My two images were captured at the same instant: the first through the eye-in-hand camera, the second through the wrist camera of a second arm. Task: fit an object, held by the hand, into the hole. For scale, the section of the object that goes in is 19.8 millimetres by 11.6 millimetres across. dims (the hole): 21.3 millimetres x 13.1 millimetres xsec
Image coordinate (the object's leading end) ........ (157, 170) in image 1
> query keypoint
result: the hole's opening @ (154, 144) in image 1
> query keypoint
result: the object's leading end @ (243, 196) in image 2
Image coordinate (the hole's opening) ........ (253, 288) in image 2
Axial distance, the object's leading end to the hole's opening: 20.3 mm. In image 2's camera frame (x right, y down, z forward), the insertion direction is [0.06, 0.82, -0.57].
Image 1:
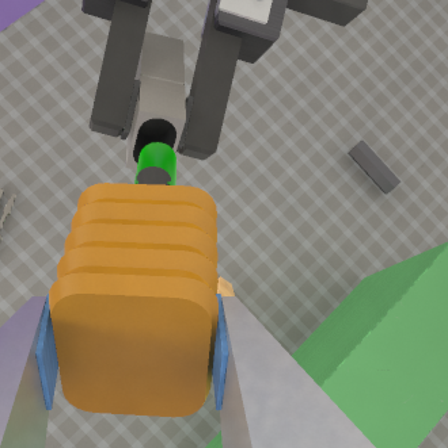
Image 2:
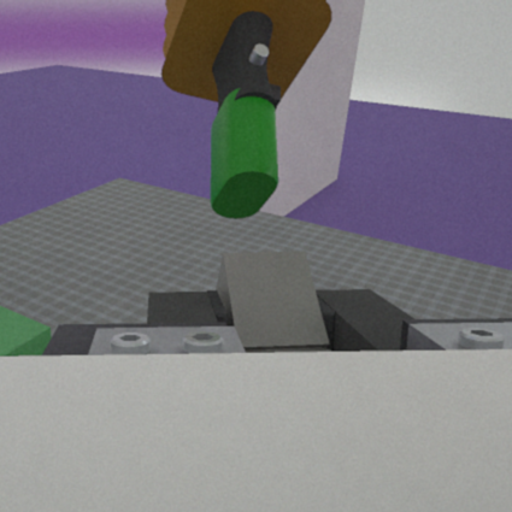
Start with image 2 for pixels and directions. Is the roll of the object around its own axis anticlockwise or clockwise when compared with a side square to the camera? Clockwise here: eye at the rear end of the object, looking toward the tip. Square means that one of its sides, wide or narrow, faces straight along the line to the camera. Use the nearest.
Anticlockwise
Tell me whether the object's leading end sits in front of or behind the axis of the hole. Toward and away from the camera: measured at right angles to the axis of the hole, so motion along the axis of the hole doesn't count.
In front
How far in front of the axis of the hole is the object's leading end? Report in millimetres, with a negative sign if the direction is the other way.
5.5
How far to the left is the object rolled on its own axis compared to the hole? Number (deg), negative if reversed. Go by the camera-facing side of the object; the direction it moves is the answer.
-13
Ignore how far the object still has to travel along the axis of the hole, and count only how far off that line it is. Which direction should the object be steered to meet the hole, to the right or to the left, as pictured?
It should be steered to the left.
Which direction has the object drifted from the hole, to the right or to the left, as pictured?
It has drifted to the right.
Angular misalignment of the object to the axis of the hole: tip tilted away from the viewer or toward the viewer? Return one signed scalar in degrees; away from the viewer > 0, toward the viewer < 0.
9
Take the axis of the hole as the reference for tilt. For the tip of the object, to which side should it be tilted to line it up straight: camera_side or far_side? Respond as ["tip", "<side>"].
["tip", "camera_side"]
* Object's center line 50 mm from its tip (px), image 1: (145, 265)
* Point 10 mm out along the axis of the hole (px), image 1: (154, 163)
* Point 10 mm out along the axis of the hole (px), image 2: (246, 250)
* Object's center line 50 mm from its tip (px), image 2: (240, 31)
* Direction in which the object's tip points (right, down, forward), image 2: [-0.05, 0.91, -0.42]
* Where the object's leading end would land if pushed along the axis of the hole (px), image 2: (258, 271)
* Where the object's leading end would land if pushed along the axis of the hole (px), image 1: (158, 131)
